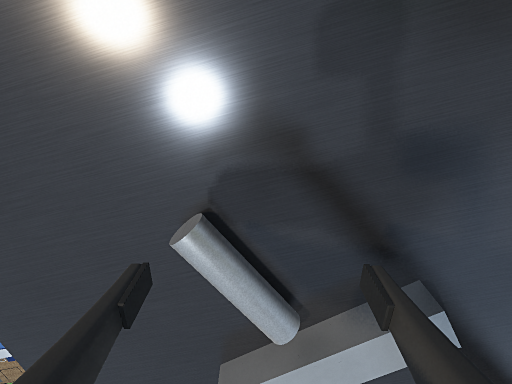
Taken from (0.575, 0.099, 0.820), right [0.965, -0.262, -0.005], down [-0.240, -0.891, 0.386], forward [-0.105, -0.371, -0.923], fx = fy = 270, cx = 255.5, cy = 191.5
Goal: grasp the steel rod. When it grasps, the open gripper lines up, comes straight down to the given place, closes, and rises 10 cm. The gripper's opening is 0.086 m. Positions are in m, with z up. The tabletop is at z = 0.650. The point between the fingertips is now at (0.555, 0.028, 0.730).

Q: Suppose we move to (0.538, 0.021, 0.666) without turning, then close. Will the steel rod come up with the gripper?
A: No

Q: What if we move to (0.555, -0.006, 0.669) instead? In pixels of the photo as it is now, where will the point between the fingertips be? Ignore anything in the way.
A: (269, 252)

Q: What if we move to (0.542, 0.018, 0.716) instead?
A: (235, 276)
